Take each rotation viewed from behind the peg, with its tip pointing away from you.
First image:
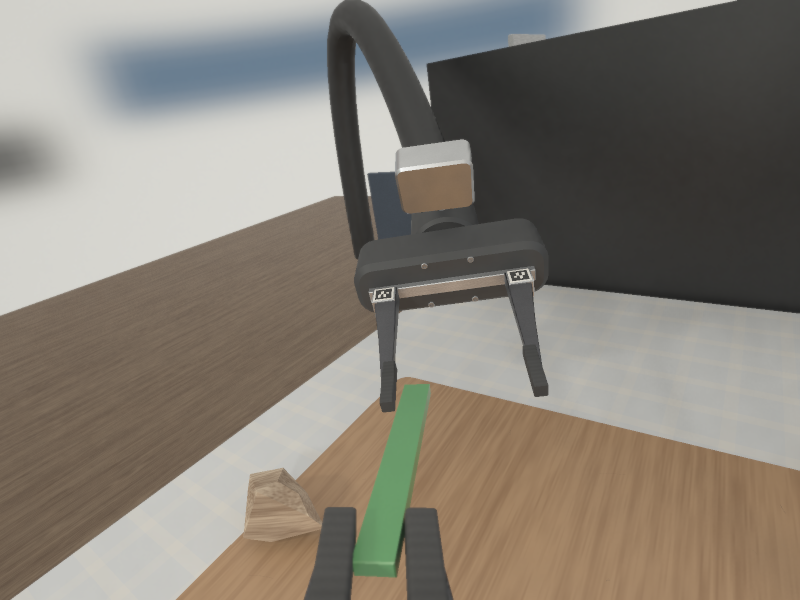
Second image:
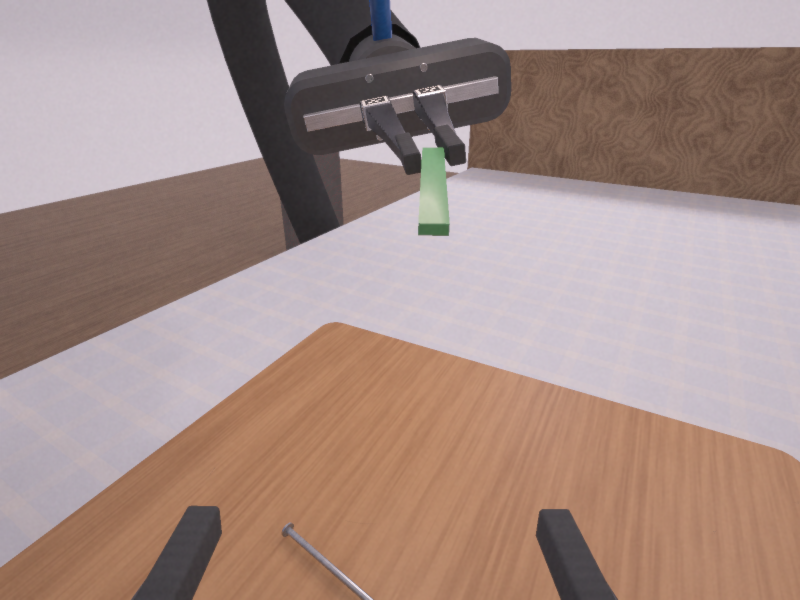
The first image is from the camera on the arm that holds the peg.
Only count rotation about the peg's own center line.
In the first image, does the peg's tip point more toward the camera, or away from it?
away

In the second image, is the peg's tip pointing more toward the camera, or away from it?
toward

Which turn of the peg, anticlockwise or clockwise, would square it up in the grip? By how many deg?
clockwise, 9°
